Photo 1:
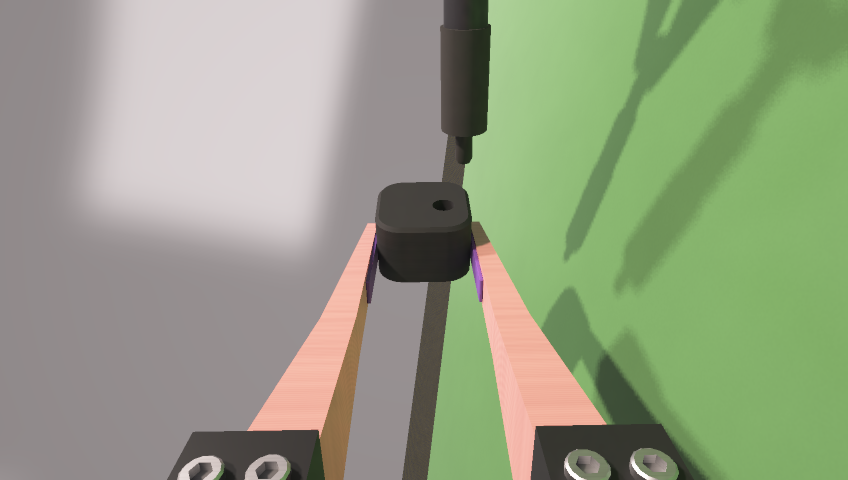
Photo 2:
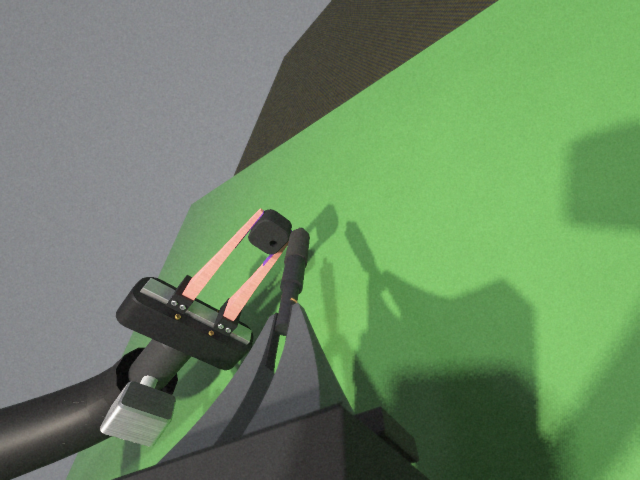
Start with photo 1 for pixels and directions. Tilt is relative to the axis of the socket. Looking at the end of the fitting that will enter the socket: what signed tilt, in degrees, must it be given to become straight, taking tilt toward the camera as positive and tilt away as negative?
-2°
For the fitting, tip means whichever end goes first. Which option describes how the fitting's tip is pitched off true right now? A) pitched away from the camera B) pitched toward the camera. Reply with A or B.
B
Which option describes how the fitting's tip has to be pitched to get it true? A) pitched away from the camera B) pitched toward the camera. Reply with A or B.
A
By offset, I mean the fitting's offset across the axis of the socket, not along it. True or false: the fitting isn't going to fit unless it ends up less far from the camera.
True
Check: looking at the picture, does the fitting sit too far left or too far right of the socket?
Too far right
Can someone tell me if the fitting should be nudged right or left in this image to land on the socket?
It should be nudged left.
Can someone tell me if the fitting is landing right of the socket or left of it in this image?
It's landing right of it.
